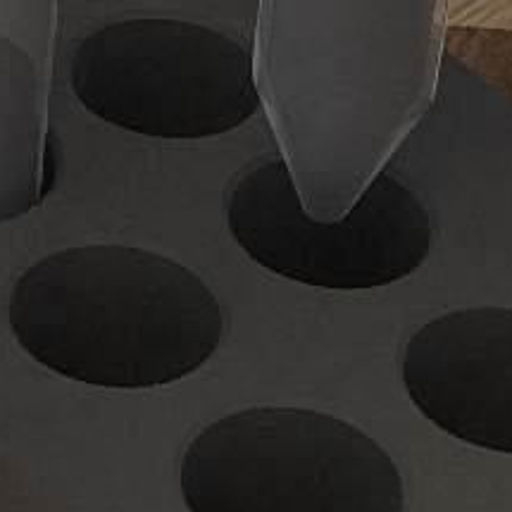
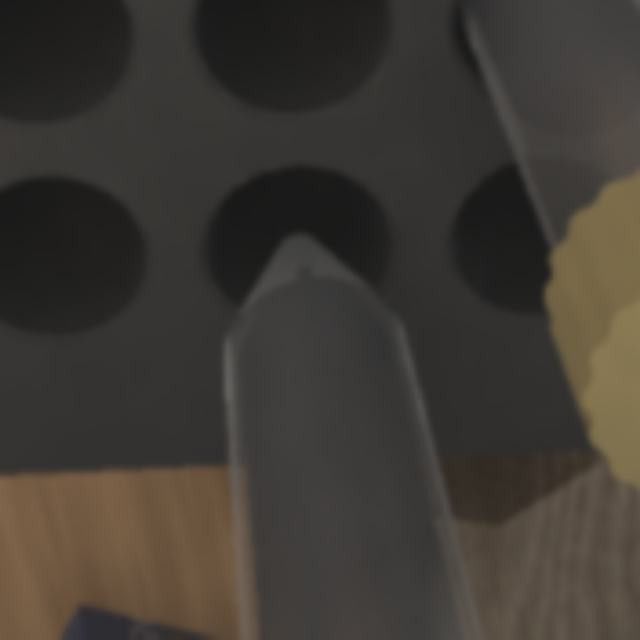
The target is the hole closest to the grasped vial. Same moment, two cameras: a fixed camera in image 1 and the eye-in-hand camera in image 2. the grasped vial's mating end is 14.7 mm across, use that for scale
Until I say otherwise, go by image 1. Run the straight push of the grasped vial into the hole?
Not yet. Swing the grasped vial's tail end 2.0° right, pivoting on its tip. Then slide it straight in.
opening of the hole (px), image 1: (330, 215)
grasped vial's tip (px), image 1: (325, 208)
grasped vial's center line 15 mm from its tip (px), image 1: (346, 59)
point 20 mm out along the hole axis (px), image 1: (367, 18)
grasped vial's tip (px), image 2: (299, 252)
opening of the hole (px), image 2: (299, 252)
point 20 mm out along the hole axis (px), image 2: (316, 419)
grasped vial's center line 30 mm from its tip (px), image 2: (342, 527)
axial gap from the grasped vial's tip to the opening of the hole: 1 mm
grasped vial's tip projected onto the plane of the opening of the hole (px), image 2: (298, 243)
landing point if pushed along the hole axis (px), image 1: (323, 219)
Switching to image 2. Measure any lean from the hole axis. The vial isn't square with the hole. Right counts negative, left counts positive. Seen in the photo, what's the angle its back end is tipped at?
-2.0°
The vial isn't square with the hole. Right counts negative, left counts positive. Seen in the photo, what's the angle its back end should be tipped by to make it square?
2.0°
